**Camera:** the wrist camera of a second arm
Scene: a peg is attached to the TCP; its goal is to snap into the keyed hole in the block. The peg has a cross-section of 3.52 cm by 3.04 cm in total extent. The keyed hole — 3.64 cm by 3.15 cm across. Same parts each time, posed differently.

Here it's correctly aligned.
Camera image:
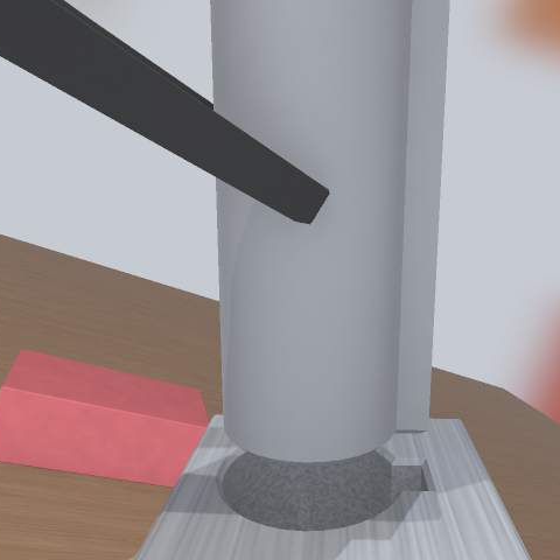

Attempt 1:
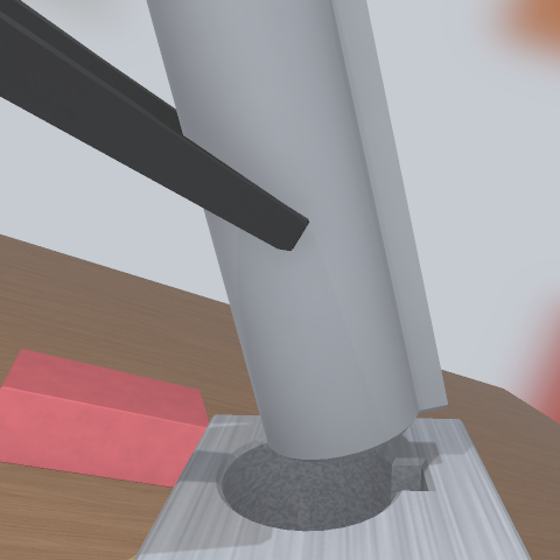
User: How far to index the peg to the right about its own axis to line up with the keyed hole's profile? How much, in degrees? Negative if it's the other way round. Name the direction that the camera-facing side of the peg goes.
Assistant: 0
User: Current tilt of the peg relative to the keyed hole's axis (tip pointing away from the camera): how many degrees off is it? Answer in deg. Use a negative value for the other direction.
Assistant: -1
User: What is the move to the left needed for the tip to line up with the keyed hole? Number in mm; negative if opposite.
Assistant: 6.1
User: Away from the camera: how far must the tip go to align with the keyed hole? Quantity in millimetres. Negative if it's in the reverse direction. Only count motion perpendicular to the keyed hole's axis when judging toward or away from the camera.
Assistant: -9.1
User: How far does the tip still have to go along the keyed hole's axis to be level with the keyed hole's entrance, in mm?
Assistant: 5.2 mm

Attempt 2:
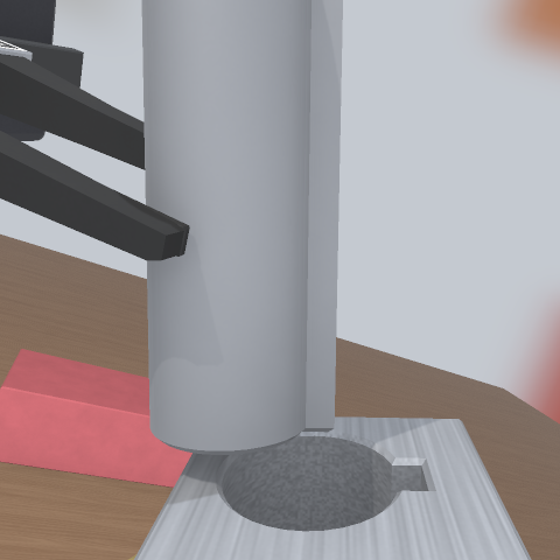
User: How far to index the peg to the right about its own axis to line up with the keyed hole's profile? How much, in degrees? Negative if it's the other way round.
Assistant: -1
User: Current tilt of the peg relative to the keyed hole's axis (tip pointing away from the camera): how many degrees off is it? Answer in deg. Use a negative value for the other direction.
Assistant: -5
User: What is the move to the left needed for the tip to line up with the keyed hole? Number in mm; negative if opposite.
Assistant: -14.6
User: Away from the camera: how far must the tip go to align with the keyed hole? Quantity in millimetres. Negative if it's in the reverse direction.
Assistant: -11.3
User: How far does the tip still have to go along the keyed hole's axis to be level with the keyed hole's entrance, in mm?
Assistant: 4.3 mm

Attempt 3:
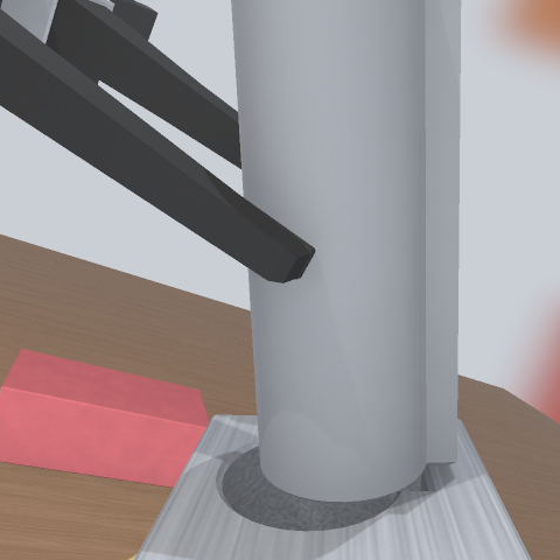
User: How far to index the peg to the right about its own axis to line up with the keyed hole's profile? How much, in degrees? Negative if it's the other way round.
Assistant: -1
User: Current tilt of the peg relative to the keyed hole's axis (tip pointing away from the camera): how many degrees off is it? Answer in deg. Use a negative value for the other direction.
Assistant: -1
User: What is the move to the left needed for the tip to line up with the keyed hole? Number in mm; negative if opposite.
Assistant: 5.9
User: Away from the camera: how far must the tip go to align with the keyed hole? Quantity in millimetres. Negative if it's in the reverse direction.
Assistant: -2.4
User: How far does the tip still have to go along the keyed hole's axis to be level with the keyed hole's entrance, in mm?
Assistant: 0.8 mm

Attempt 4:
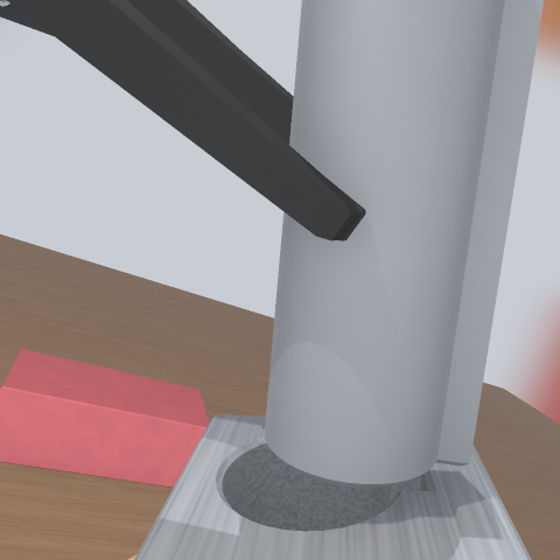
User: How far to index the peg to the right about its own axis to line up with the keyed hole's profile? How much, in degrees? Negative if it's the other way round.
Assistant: 4
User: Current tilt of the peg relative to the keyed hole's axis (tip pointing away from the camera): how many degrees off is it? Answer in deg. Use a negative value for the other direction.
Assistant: -1
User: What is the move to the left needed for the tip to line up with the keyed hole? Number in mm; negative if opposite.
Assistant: 7.0
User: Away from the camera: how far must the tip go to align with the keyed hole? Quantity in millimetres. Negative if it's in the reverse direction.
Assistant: 1.1
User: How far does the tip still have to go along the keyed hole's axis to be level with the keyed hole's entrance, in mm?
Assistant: 6.0 mm
